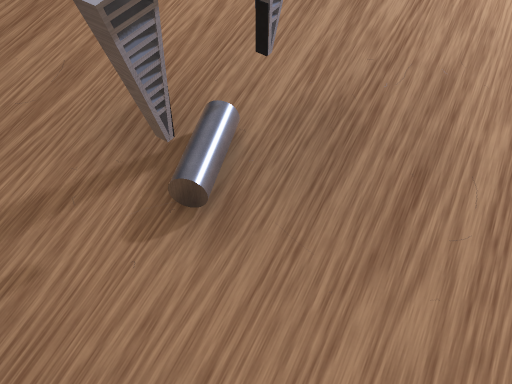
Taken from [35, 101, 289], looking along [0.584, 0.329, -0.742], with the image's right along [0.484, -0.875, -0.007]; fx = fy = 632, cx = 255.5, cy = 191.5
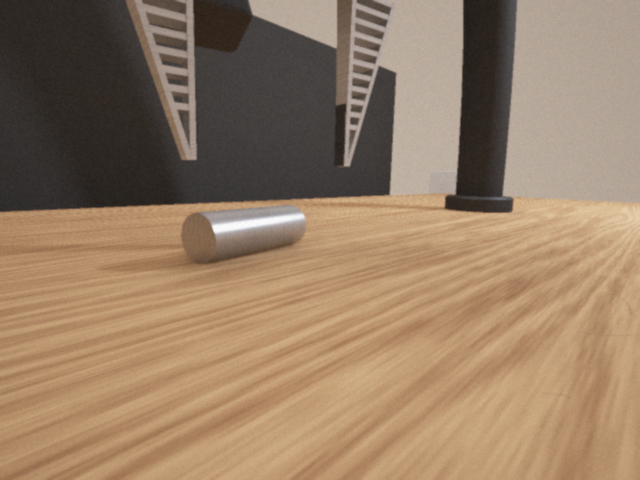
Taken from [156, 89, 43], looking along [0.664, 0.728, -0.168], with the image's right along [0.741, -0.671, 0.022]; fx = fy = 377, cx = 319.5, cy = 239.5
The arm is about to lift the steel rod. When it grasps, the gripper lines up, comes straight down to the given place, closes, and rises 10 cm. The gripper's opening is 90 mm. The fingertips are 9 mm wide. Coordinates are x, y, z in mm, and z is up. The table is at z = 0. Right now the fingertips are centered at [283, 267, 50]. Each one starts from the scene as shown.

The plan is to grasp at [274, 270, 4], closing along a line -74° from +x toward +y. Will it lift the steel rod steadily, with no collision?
Yes

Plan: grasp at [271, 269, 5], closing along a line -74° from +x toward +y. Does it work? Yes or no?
Yes

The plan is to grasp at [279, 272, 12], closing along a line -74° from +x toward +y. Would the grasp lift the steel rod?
Yes.

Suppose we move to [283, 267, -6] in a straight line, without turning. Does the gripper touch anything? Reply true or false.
true

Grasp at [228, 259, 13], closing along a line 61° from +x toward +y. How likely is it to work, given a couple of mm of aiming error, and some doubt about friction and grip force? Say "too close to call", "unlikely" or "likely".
unlikely

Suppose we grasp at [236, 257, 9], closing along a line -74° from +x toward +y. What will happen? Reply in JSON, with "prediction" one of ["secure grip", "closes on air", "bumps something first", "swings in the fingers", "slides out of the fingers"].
{"prediction": "secure grip"}

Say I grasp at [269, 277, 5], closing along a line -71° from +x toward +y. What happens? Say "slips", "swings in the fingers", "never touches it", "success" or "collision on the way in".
success

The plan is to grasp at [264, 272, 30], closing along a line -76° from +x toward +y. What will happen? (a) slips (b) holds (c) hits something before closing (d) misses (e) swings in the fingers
d

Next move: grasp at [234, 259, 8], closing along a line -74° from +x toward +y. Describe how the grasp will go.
It's held firmly, and lifts cleanly.
